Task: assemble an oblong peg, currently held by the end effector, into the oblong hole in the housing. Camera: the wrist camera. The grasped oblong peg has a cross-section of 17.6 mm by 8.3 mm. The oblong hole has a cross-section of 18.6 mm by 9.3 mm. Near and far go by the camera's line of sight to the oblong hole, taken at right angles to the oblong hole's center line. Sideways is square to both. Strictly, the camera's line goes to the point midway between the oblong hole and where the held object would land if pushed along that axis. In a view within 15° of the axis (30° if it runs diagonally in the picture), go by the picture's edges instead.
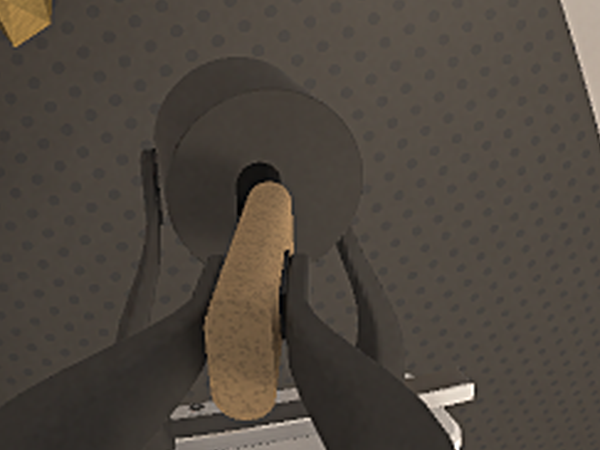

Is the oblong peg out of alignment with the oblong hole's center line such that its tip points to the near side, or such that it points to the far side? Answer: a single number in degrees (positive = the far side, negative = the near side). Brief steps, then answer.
Tip at (270, 226)
50 mm back along its center line: (241, 356)
If it were straight, that would be at (354, 371)
The difference has a component of 58.7 px to the near side
At about 6.32 px/mm, that's 58.7 / 6.32 = 9.3 mm
Its back end leans asin(9.3 / 50) = 11° that way, so its tip points to the far side
Answer: +11
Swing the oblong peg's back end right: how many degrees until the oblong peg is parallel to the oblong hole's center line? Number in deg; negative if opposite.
+13
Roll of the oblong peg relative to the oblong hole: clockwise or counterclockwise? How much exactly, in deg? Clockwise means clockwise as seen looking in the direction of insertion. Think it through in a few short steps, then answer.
Across its tip, its midline runs from (248, 226) to (292, 226)
Matched to the oblong hole, that would run from (248, 226) to (292, 226)
So it's rolled about 0°
Answer: 0°
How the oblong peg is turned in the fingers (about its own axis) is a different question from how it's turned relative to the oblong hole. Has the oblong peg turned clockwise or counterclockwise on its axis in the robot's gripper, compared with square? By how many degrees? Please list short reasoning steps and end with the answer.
Across its tip, its midline runs from (248, 226) to (292, 226)
Square in the fingers, that would run from (248, 226) to (292, 226)
So it's rolled about 0°
Answer: 0°
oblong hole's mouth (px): (259, 206)
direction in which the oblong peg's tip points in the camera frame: [-0.01, -0.23, 0.97]
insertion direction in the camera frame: [-0.29, -0.28, 0.91]
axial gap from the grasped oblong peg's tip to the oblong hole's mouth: 10.3 mm
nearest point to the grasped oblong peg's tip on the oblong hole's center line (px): (270, 225)
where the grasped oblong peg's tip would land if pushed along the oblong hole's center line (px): (259, 207)
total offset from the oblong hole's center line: 0.3 mm
